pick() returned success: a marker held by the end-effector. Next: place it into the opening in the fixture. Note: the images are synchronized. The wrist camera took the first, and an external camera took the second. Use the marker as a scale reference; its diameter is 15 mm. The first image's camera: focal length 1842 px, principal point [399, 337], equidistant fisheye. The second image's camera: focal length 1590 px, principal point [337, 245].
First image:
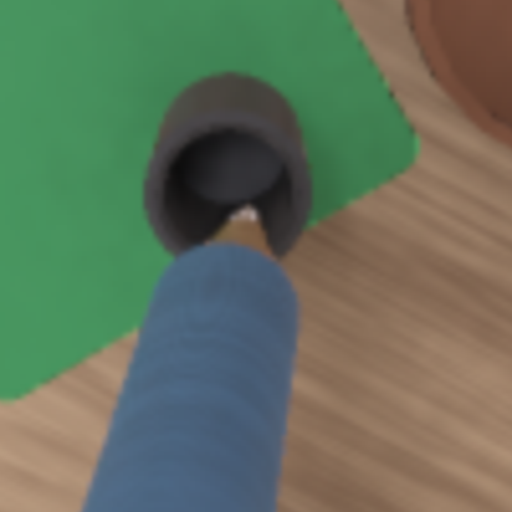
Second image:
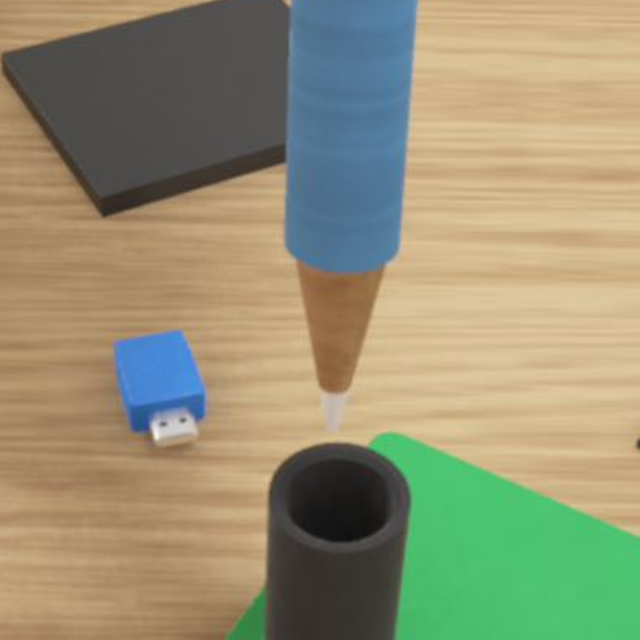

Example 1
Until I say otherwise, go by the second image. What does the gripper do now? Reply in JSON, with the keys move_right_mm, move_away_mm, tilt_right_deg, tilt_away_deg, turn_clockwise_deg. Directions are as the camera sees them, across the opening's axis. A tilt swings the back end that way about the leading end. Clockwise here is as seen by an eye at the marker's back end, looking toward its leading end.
{"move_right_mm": 1.7, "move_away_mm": 1.9, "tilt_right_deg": 1, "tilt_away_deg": -10, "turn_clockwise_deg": 0}
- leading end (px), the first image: [248, 214]
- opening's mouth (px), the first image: [227, 194]
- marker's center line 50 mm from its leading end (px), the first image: [205, 399]
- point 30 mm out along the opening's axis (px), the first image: [225, 244]
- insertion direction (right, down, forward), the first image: [-0.08, -0.25, 0.96]
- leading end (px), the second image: [332, 428]
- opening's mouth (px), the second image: [339, 495]
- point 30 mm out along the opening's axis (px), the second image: [350, 347]
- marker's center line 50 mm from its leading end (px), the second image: [349, 101]
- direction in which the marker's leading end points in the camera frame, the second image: [-0.04, 0.86, 0.51]
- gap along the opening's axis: 16 mm
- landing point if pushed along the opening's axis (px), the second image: [327, 504]
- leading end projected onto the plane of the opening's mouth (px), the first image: [248, 189]
